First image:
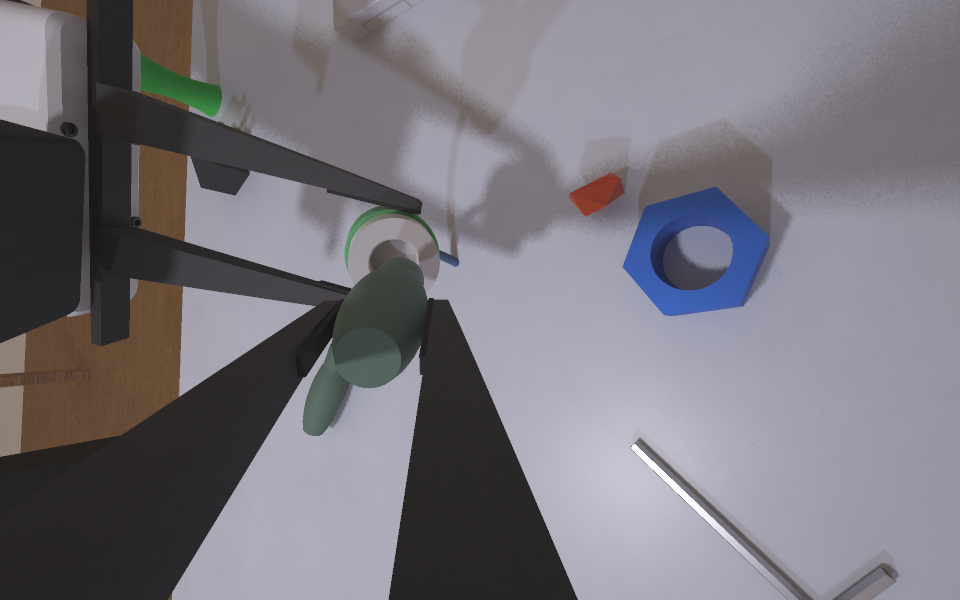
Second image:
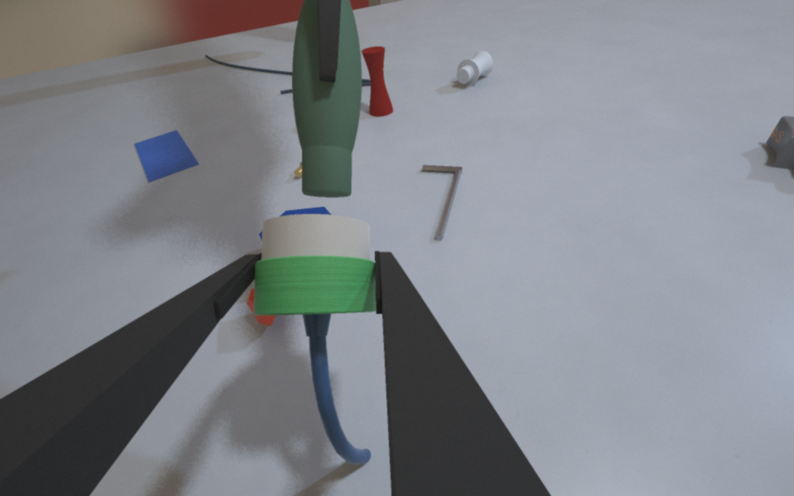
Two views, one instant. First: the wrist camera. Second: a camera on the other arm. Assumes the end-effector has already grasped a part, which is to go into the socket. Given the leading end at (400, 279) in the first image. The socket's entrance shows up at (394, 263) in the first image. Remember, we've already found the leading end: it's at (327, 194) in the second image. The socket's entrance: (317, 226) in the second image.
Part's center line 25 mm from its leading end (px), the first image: (390, 305)
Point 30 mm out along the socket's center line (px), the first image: (401, 290)
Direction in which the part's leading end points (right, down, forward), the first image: [-0.06, -0.30, 0.95]
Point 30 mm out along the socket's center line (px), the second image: (318, 127)
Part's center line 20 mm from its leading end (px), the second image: (327, 125)
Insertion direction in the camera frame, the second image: [0.03, 0.99, -0.15]
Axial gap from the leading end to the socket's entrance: 9.9 mm
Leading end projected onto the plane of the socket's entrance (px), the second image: (326, 227)
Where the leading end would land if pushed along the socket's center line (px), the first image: (398, 271)

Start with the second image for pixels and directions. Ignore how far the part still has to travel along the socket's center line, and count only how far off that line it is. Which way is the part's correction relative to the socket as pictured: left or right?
Left

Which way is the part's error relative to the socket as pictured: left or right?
Right

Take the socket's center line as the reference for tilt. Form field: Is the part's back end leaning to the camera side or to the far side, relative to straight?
The back end leans 10° to the camera side.

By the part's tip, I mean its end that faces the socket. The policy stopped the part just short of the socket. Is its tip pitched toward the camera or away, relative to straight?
Its tip is pitched away from the camera.

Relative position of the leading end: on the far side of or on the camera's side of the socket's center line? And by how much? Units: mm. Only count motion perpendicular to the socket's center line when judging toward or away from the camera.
1.3 mm to the far side

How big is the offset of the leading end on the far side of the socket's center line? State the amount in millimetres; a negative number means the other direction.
1.3

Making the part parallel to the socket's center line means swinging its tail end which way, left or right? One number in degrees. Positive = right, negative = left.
0

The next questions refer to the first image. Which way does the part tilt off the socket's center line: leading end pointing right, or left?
Right

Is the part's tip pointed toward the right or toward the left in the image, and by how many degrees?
Toward the right, 10°

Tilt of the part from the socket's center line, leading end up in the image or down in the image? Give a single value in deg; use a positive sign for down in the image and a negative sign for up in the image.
1

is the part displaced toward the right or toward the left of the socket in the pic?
toward the right
